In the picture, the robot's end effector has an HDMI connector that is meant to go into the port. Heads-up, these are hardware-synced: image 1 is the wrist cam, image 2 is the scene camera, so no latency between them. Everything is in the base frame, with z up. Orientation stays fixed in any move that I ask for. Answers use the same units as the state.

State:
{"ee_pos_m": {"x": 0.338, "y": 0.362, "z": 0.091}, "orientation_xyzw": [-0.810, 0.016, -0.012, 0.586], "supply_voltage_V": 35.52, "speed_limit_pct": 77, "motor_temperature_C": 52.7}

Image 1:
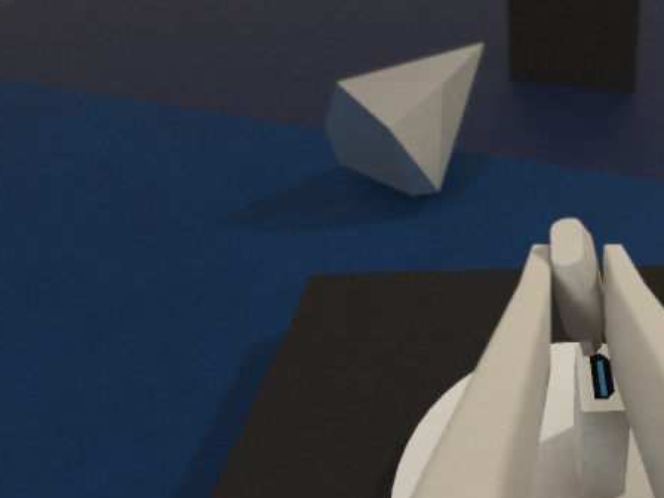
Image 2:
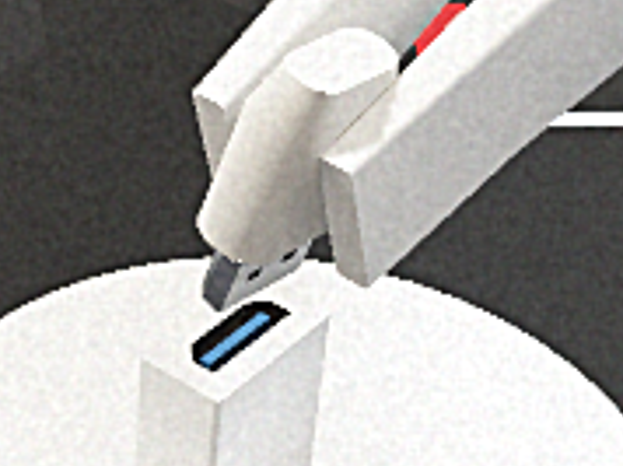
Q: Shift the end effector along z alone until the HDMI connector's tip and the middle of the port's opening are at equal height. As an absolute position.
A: {"x": 0.338, "y": 0.362, "z": 0.080}
